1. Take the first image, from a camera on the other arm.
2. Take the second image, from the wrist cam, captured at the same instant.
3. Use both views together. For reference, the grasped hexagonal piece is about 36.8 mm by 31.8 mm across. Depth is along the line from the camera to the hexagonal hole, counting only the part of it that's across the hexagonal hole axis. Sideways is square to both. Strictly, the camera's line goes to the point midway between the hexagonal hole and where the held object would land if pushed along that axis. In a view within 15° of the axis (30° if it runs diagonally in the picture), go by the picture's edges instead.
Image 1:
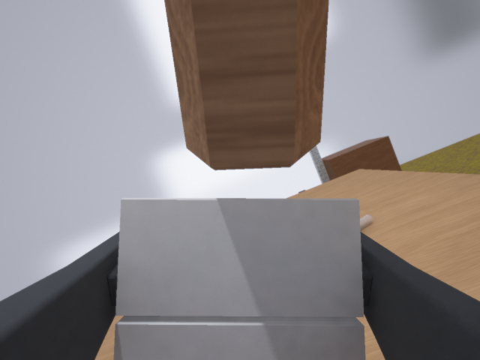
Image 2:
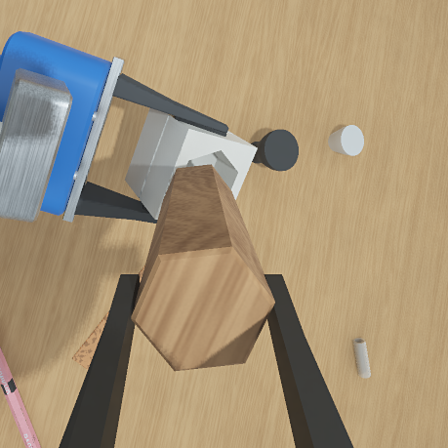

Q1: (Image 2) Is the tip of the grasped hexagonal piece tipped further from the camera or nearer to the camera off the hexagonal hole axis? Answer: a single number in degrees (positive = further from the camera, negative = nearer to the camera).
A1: 28.4
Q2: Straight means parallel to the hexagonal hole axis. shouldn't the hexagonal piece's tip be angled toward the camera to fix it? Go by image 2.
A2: yes
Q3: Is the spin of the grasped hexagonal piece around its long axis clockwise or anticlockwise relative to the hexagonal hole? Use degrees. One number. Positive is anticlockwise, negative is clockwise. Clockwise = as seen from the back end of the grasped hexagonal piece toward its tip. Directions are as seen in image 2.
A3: -3.4
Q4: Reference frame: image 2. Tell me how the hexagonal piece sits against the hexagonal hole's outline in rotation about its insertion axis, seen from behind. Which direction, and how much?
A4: Clockwise, 3.4 degrees
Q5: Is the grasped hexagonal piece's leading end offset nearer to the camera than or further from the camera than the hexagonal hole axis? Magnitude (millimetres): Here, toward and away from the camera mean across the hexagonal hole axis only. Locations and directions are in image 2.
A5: 10.7 mm nearer
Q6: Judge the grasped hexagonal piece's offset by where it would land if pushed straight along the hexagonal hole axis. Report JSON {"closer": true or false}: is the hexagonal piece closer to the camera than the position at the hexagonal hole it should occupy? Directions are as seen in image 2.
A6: {"closer": true}
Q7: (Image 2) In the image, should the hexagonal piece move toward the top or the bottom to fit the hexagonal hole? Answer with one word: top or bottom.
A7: top
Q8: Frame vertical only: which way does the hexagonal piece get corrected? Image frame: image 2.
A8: Toward the top
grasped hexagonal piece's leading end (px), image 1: (252, 149)
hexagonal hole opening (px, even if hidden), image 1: (240, 200)
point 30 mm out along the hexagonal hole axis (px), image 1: (240, 109)
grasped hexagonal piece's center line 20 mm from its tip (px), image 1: (248, 71)
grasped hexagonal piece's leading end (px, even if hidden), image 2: (197, 194)
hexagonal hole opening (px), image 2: (207, 182)
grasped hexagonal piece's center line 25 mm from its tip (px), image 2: (198, 207)
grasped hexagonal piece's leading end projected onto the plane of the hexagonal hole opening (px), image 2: (186, 184)
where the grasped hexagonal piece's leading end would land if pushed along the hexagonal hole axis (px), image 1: (252, 199)
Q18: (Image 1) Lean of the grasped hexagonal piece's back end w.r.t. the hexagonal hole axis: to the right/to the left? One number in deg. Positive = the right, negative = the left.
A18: -3.2
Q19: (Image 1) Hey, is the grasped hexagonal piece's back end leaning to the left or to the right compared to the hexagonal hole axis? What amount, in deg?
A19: 3.2° left
